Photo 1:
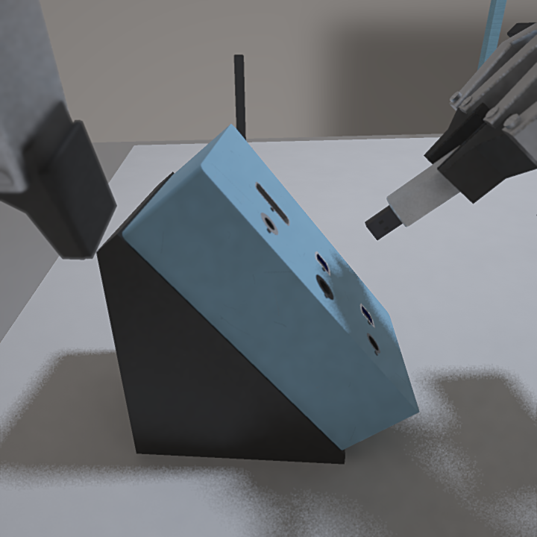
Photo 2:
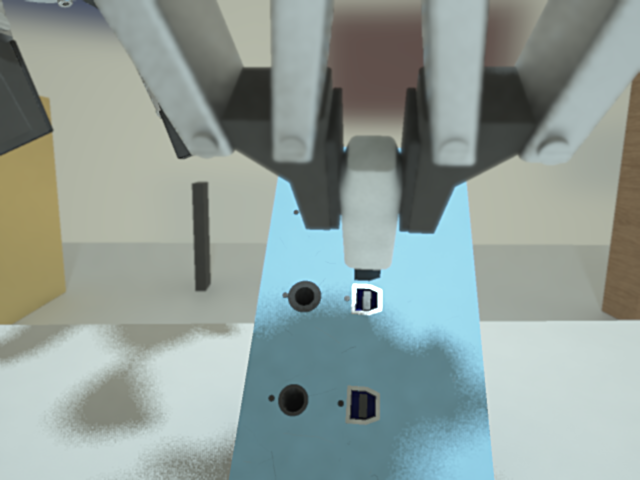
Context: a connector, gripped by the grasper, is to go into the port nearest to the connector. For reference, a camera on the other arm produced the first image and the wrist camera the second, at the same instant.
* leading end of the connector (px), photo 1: [370, 230]
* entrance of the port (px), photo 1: [322, 262]
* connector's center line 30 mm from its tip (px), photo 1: [436, 184]
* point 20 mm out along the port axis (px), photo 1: [362, 235]
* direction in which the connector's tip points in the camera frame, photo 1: [-0.76, 0.55, 0.34]
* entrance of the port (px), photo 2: [366, 299]
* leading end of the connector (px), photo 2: [367, 268]
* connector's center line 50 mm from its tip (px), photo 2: [371, 154]
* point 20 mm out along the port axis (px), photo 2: [367, 274]
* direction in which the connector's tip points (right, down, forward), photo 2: [0.07, 0.50, 0.86]
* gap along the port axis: 24.0 mm
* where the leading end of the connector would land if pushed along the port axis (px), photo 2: [366, 299]
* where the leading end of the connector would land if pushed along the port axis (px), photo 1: [322, 262]
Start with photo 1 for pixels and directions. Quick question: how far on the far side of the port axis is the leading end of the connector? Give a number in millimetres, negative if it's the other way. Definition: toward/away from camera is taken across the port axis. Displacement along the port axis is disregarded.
-0.1
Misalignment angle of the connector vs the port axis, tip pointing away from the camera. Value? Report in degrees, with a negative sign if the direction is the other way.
0
